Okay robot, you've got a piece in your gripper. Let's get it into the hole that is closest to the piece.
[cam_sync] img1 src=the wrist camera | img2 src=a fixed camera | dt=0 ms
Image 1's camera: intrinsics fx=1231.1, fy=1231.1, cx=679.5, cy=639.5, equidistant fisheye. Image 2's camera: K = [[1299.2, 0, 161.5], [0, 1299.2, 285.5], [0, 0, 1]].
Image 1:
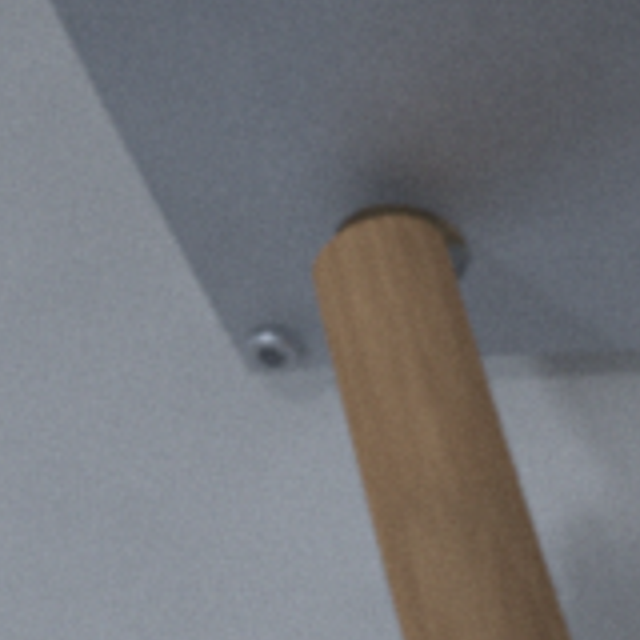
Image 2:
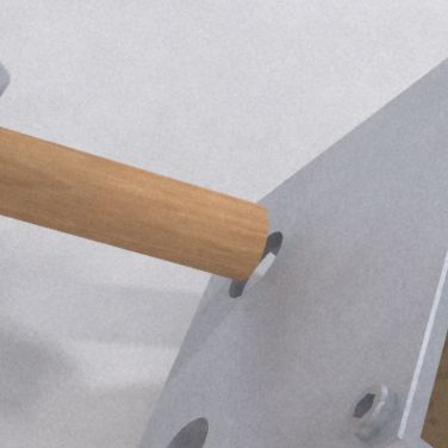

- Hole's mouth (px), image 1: (400, 253)
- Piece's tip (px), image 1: (379, 263)
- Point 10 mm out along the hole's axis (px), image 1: (384, 327)
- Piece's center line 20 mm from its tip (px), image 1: (425, 429)
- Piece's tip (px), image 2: (249, 242)
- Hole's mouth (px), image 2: (255, 264)
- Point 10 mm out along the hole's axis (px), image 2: (210, 230)
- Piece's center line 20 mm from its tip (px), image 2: (141, 211)
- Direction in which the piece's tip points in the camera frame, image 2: [0.91, 0.24, 0.33]
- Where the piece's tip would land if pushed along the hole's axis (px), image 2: (265, 255)
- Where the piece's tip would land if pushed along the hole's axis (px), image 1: (385, 238)

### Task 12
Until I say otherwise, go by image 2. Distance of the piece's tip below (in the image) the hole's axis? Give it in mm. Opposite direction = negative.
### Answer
-2.3

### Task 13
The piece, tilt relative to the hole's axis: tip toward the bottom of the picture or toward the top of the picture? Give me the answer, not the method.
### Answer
Up

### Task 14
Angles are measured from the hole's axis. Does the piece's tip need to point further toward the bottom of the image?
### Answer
Yes

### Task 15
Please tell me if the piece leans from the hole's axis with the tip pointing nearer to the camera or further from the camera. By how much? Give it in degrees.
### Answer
8° further

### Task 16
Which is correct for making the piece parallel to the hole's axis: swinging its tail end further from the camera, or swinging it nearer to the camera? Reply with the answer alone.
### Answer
Further

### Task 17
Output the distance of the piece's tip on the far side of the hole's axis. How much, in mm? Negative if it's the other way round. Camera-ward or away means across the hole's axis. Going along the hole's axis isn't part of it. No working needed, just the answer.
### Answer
-1.0

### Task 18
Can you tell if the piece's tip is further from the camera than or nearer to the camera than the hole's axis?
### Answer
Nearer

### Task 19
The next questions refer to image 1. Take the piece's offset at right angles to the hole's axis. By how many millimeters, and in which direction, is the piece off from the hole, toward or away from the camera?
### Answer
1.7 mm toward the camera

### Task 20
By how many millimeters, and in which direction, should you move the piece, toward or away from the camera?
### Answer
1.7 mm away from the camera
